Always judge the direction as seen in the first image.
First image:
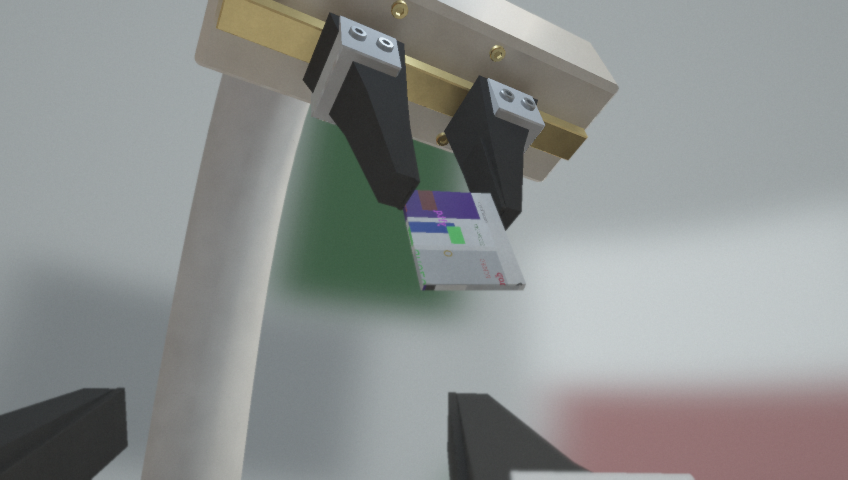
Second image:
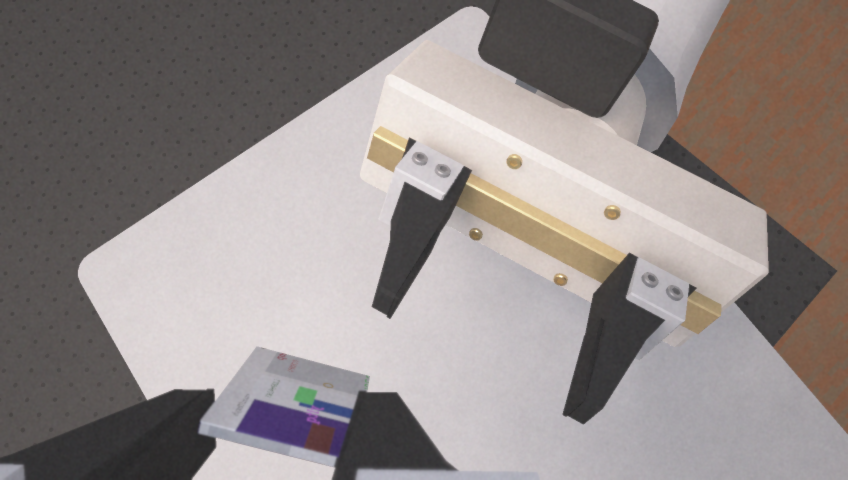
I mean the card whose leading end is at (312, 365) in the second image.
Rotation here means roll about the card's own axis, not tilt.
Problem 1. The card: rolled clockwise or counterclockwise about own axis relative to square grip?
counterclockwise
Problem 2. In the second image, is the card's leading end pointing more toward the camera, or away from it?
away
